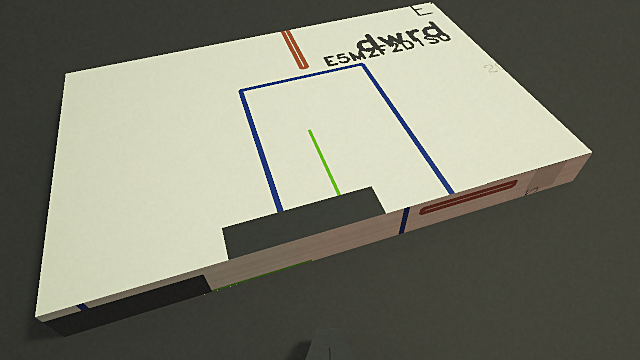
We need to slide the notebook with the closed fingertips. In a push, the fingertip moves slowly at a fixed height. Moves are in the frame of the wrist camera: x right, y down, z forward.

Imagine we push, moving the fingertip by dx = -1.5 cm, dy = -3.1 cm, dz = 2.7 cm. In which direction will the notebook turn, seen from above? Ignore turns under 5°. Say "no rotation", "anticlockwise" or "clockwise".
clockwise

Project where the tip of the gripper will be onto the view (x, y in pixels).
(274, 197)

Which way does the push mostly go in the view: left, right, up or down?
up

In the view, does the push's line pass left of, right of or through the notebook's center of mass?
Left of it
